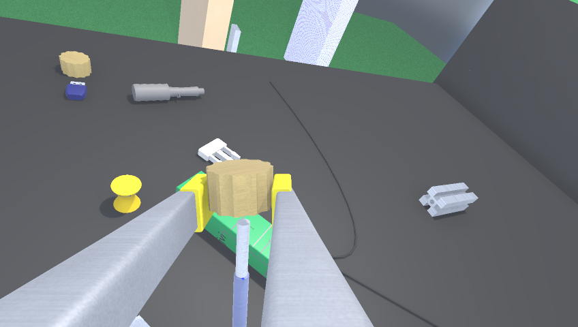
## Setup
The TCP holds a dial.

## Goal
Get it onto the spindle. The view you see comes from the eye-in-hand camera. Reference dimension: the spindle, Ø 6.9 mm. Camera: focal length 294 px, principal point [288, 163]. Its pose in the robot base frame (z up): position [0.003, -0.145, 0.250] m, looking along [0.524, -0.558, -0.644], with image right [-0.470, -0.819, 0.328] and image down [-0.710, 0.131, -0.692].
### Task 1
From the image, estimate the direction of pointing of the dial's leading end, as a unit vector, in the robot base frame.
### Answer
[-0.57, -0.01, -0.83]

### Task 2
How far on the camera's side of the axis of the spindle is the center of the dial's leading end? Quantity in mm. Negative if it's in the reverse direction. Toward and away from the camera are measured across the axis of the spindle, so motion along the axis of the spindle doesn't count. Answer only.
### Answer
10.7

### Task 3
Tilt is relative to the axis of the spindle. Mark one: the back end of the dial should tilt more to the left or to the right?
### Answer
right

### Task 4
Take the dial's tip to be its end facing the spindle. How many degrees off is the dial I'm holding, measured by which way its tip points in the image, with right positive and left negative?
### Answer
4.2°

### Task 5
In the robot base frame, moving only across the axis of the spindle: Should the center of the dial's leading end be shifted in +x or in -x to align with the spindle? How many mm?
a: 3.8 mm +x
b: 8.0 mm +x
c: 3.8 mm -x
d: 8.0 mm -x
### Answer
b

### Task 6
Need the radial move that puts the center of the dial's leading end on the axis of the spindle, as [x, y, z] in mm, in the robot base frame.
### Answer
[8.0, -6.2, -3.9]

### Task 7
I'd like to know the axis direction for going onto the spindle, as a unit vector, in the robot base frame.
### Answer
[-0.44, 0.00, -0.90]

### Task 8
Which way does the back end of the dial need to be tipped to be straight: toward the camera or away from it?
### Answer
The back end needs to be tipped toward the camera.

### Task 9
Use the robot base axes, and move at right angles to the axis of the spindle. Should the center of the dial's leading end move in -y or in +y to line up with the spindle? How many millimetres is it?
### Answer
-y, 6.2 mm

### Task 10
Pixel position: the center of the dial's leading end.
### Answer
[241, 204]

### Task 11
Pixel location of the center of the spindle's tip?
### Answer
[243, 222]

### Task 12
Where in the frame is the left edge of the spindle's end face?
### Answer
[237, 222]

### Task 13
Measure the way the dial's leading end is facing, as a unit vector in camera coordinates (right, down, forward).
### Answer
[0.00, 0.97, 0.24]

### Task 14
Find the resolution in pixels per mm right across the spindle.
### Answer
1.9

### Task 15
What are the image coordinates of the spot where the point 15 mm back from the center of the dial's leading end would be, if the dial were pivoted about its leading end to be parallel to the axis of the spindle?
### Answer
[242, 175]

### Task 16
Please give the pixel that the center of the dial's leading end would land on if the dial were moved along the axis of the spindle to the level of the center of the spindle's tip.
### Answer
[240, 233]
